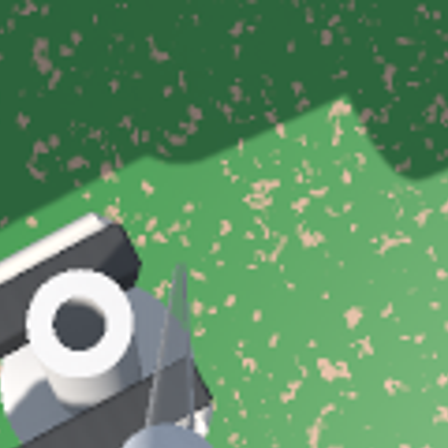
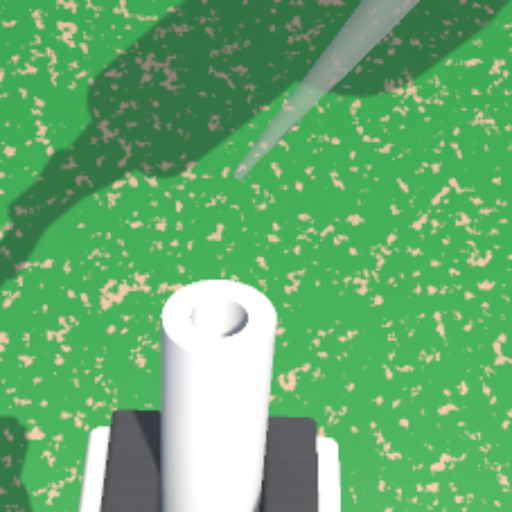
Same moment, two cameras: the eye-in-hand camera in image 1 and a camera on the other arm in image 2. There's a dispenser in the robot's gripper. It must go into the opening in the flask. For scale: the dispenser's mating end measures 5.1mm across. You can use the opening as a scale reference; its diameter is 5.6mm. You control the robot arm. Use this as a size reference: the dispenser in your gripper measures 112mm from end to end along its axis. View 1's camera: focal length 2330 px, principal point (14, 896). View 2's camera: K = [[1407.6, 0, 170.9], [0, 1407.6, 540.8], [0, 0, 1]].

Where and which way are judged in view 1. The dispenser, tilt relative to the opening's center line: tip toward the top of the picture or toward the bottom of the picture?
up
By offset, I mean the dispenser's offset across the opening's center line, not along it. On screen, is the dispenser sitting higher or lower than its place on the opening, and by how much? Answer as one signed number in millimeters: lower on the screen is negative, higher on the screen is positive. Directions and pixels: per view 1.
+4.3 mm
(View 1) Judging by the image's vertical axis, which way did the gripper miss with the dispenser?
Up
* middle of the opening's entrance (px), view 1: (79, 323)
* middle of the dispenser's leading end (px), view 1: (180, 267)
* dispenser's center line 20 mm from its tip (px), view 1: (175, 347)
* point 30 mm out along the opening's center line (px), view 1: (64, 277)
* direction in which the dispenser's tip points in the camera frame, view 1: [0.08, -0.59, 0.80]
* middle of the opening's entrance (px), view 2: (219, 317)
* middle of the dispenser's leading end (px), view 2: (238, 174)
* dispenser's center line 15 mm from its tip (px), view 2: (318, 82)
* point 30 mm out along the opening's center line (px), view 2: (232, 35)
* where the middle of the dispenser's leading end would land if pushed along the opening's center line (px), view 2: (234, 243)
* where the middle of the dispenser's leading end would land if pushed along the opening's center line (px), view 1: (180, 280)
